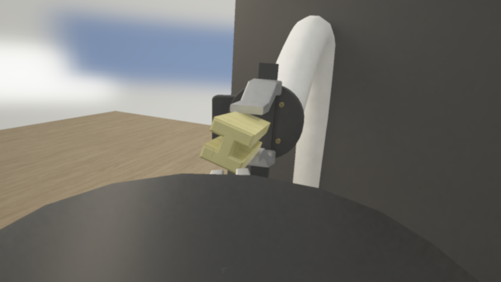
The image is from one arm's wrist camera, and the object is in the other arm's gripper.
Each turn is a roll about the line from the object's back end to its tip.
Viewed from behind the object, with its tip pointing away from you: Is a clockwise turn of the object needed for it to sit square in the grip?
yes
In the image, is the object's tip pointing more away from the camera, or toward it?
toward
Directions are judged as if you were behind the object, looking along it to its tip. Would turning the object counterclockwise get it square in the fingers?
no
